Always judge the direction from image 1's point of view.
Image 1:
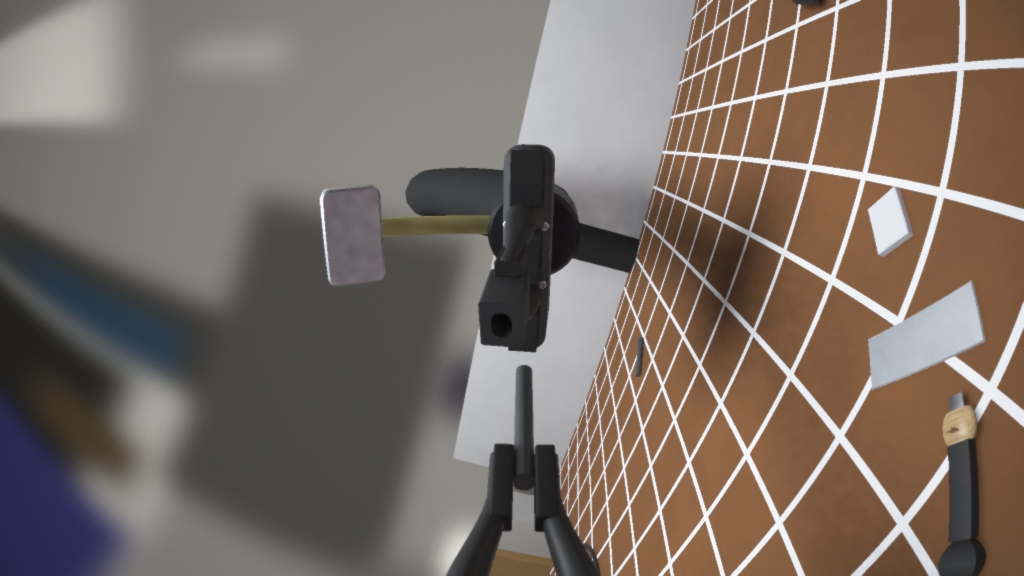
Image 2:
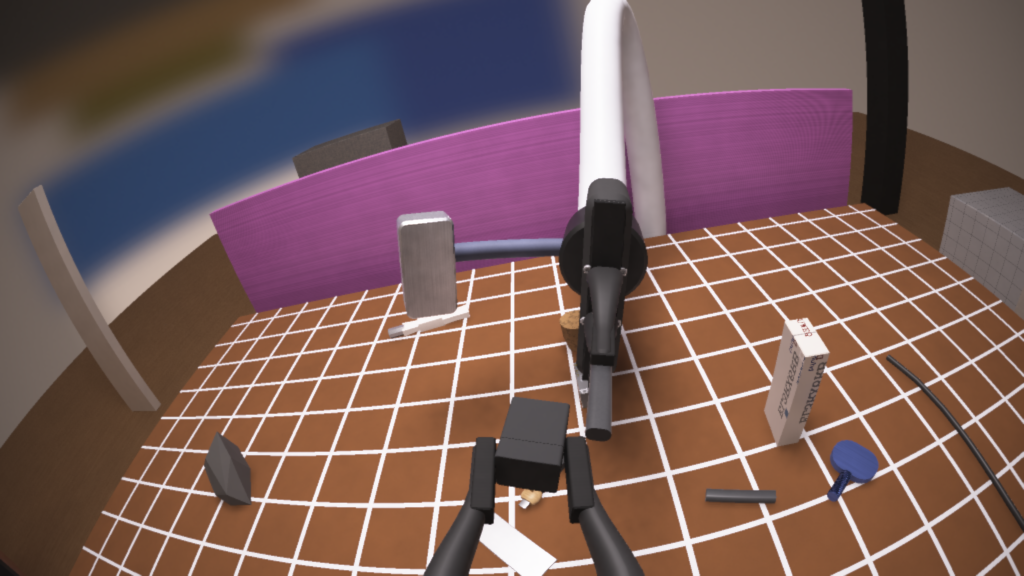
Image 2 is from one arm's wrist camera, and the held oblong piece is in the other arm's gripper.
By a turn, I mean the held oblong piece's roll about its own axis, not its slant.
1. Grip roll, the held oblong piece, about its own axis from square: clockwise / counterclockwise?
Counterclockwise
